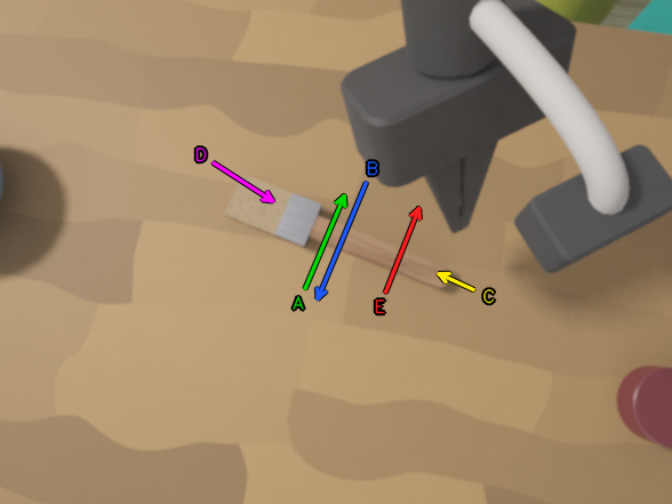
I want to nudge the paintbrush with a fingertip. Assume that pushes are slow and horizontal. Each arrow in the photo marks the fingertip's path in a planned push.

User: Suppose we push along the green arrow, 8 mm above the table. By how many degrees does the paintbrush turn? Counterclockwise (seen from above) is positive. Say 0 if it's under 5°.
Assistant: 32
